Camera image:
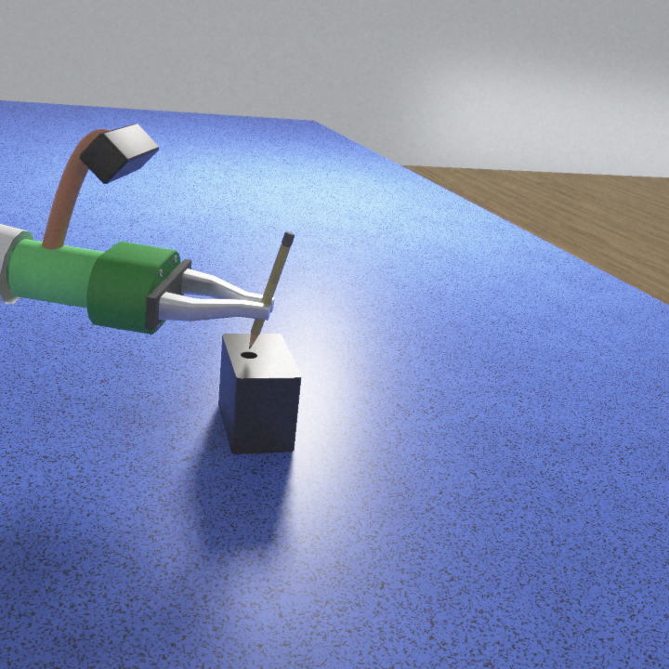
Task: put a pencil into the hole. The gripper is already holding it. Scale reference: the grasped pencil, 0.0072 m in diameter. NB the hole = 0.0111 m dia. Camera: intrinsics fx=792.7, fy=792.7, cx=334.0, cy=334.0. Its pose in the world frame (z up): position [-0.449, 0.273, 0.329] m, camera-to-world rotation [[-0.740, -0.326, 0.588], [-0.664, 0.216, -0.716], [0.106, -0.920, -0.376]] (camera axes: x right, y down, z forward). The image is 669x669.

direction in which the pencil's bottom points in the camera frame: [-0.34, 0.87, 0.36]
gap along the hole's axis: 5.7 mm
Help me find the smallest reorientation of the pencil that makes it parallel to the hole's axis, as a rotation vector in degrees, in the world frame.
[-9, 11, 0]
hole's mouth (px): [249, 355]
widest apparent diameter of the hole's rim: 16 px
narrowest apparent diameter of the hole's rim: 6 px
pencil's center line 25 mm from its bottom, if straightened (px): [251, 315]
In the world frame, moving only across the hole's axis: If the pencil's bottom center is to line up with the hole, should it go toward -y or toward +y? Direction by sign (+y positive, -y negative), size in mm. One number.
-1.3
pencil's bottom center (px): [249, 348]
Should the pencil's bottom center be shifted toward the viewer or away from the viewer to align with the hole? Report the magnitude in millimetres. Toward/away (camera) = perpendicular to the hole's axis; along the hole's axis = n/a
1.9 mm away
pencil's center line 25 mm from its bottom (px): [260, 317]
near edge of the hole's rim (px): [248, 358]
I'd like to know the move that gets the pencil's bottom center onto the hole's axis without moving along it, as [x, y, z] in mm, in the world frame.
[1.4, -1.3, 0.0]
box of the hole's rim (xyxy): [241, 351, 256, 358]
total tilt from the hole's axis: 14 degrees
